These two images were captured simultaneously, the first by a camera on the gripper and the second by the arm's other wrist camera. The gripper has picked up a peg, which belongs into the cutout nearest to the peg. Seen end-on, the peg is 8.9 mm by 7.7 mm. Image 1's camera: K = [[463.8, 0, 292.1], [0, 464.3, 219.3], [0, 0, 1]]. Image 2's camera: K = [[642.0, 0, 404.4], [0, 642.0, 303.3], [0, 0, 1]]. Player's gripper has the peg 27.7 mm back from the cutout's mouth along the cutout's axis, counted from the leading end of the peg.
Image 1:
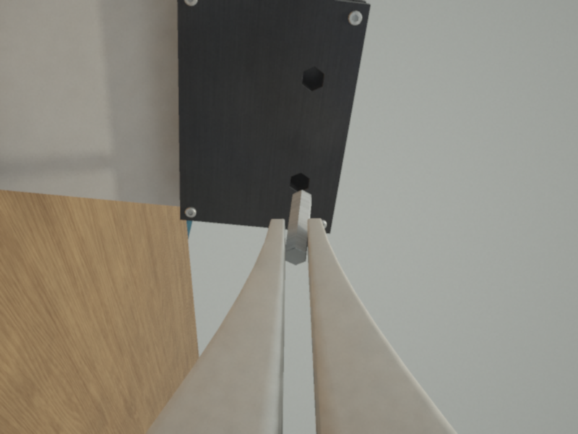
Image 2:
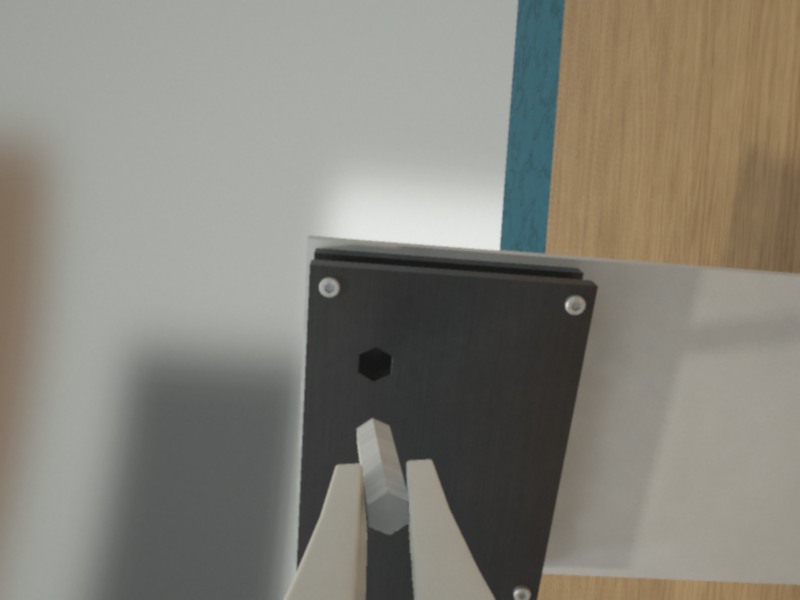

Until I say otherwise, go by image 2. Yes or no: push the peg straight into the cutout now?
No. Tilt the peg's rear end 4.5 degrees to the left and 8.2 degrees further from the camera, pivoting on its tip. Roll it 7.3 degrees clockwise, as seen from its rear end. Move the peg 6 mm nearer to the camera. Then push it straight in.
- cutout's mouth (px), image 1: x=299, y=182
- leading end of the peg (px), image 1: x=302, y=198
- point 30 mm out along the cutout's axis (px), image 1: x=300, y=213
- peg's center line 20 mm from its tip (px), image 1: x=298, y=227
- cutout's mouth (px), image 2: x=375, y=364
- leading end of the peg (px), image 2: x=373, y=435
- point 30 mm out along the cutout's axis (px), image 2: x=375, y=418
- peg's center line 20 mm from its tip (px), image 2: x=380, y=472
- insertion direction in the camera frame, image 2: [-0.04, -0.32, 0.95]
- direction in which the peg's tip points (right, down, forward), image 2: [-0.12, -0.18, 0.98]
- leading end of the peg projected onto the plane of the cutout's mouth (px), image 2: x=374, y=384
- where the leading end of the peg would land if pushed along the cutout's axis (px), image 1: x=300, y=171

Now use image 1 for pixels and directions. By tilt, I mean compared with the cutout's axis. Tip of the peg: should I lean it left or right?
Left.

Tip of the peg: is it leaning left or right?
Right.
